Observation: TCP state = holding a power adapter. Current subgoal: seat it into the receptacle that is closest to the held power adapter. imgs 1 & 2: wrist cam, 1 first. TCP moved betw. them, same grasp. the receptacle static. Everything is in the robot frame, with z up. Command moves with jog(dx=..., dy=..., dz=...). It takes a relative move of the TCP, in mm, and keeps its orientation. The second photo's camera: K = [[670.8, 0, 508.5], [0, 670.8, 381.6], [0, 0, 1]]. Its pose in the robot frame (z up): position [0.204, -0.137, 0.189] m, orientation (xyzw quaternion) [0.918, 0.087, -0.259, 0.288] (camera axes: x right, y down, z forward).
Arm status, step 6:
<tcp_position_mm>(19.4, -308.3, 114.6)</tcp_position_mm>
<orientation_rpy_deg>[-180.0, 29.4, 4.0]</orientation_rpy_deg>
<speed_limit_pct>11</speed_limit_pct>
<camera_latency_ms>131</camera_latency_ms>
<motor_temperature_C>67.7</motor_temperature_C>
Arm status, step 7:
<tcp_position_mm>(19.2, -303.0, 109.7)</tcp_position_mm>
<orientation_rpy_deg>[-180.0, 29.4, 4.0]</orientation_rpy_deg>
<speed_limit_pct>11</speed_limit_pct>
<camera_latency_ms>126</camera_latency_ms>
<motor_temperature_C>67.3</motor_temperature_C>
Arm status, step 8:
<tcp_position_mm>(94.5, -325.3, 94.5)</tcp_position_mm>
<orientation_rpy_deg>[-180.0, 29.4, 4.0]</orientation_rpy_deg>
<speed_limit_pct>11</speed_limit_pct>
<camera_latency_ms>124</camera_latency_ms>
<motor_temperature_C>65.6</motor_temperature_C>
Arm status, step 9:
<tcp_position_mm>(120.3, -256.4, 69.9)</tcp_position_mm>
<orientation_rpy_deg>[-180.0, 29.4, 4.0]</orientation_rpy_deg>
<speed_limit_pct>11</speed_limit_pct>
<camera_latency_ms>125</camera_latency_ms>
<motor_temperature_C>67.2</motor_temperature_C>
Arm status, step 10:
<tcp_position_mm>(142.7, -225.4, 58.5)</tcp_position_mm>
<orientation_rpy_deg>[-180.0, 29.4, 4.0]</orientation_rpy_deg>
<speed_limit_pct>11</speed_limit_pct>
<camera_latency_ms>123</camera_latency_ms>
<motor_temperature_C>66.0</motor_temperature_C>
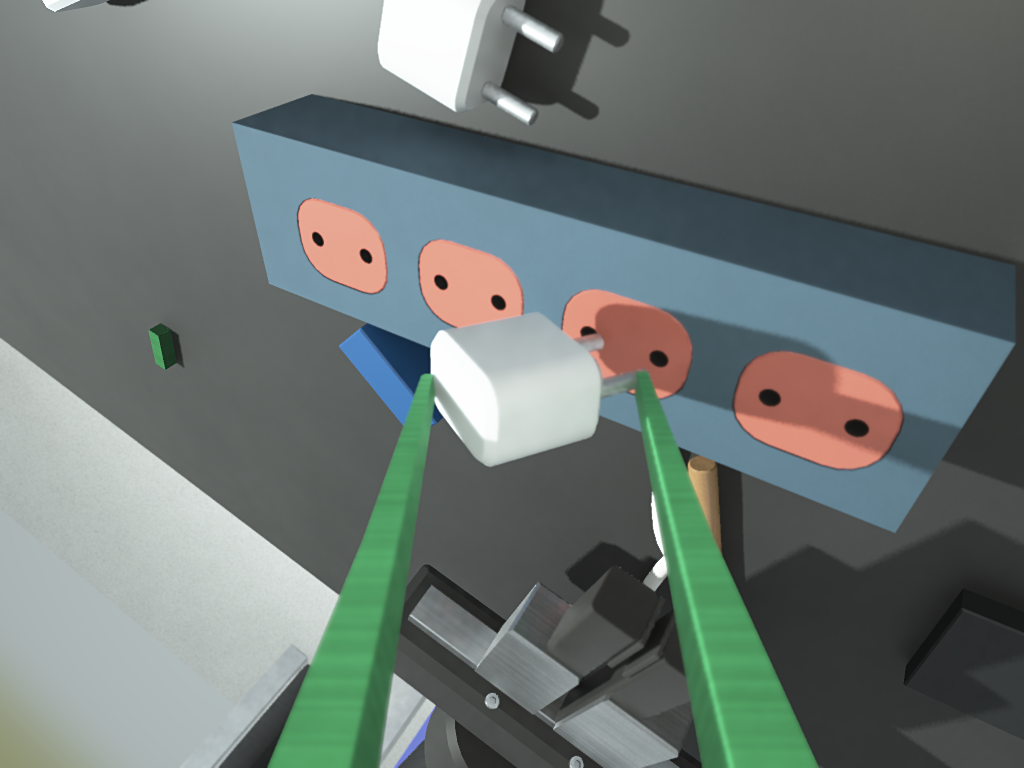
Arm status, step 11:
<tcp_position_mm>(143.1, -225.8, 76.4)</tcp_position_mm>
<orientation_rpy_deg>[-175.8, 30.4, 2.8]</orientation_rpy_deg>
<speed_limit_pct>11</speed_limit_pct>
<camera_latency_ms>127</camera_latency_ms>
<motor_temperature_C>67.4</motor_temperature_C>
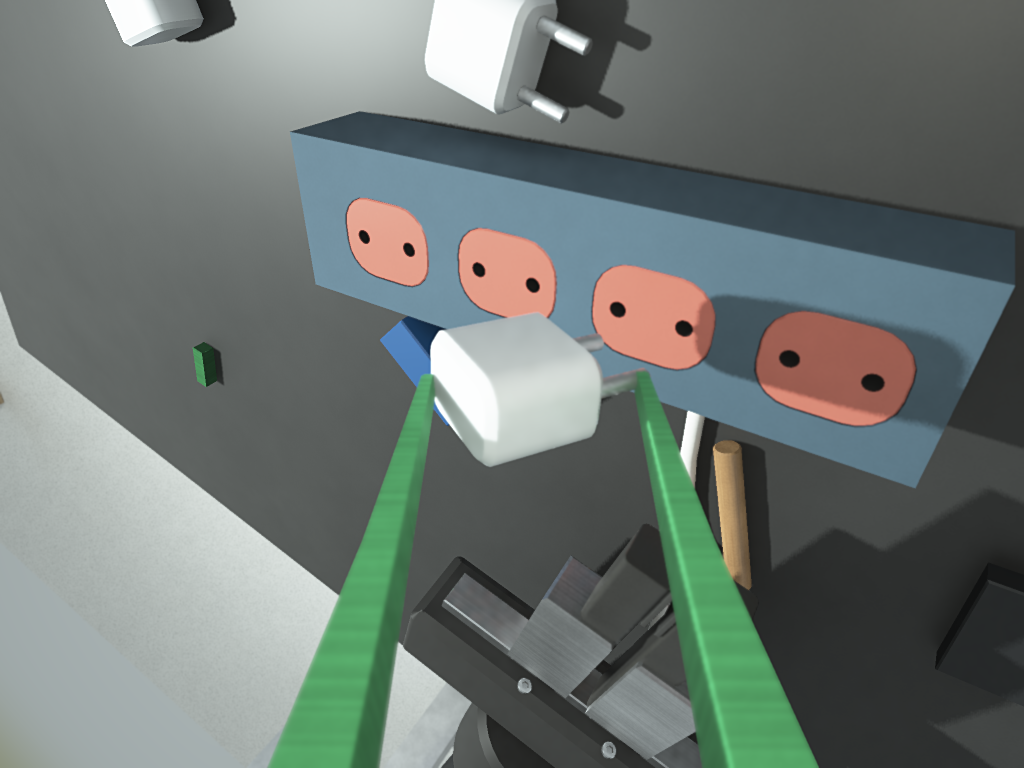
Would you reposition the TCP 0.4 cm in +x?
jog(dx=4.0, dy=0.0, dz=0.0)
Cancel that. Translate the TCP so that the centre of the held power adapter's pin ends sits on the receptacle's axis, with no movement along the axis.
jog(dx=-2.2, dy=-1.1, dz=0.0)
